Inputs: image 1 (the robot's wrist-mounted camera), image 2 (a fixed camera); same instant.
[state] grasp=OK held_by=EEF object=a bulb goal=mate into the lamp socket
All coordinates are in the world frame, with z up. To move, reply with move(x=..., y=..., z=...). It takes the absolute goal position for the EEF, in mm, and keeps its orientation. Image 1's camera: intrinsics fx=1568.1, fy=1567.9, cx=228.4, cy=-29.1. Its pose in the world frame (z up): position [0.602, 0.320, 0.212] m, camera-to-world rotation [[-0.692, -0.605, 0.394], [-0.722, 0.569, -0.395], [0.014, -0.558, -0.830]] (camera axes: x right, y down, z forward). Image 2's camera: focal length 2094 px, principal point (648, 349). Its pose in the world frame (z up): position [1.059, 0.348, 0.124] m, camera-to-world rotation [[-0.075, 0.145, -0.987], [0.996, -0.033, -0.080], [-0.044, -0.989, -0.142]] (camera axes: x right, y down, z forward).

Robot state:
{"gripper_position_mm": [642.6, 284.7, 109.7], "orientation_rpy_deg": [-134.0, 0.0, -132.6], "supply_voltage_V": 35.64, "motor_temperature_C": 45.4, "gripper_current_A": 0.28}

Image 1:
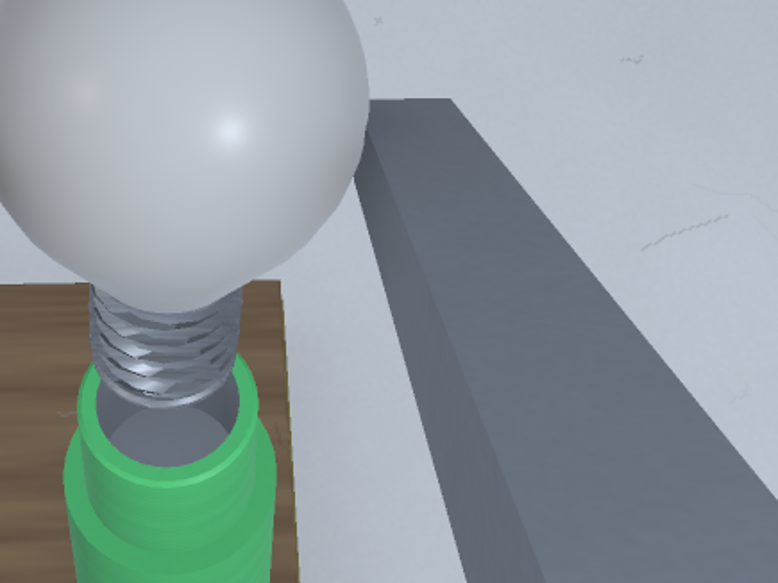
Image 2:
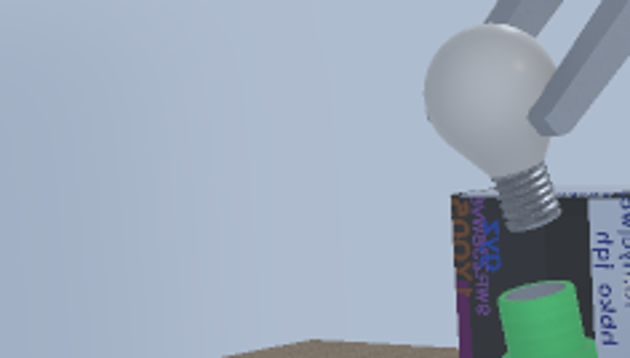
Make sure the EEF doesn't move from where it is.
move(x=642.6, y=284.7, z=109.7)
